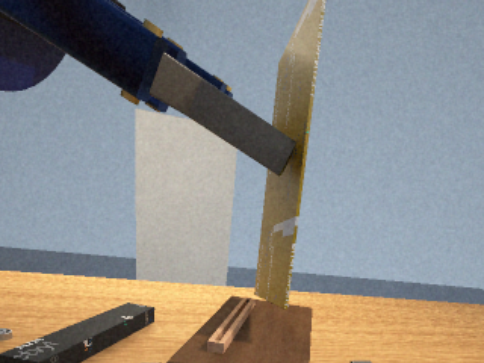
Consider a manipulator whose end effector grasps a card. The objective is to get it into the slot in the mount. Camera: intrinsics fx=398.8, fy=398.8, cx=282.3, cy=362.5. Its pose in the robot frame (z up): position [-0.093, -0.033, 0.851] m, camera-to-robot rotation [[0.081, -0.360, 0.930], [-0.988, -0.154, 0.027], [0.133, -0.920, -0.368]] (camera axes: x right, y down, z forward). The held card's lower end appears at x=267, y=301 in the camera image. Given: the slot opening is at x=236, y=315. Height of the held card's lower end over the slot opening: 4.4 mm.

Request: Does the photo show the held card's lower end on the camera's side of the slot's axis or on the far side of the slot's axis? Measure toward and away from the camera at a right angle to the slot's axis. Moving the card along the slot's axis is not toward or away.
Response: far side
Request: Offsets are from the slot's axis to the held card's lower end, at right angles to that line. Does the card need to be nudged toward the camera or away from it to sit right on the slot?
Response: Toward it
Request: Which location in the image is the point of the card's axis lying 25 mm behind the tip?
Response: x=276, y=227
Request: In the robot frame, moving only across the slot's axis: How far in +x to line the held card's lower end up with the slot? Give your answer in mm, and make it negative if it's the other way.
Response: -9.6
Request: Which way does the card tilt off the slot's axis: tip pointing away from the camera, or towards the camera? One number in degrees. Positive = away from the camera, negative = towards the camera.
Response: -9
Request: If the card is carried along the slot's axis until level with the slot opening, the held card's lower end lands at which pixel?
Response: x=266, y=312
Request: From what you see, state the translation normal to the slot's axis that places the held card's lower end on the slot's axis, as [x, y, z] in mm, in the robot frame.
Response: [-9.6, 9.2, 0.0]
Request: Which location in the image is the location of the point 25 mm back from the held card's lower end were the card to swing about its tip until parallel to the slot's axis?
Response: x=276, y=227
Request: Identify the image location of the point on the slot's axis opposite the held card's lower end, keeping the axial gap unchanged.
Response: x=237, y=303
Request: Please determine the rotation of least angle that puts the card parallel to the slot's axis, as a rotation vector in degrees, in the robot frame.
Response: [1, -9, 0]
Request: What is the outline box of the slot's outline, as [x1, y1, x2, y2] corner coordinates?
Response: [215, 298, 250, 340]
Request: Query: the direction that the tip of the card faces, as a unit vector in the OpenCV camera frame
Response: [-0.12, 0.97, 0.22]
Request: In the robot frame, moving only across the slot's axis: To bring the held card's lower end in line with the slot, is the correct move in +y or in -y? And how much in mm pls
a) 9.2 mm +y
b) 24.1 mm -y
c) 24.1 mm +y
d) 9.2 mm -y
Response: a
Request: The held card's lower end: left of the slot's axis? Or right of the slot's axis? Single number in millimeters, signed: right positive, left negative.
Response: 10.3
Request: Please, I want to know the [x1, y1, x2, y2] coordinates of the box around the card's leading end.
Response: [254, 295, 286, 309]
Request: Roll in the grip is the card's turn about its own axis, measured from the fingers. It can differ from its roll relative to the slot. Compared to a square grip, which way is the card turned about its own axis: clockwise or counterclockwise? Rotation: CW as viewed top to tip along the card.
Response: counterclockwise
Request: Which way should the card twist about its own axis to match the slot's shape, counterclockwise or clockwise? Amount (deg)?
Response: 17 degrees clockwise
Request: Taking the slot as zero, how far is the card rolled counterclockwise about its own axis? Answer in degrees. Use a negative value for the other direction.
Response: 17
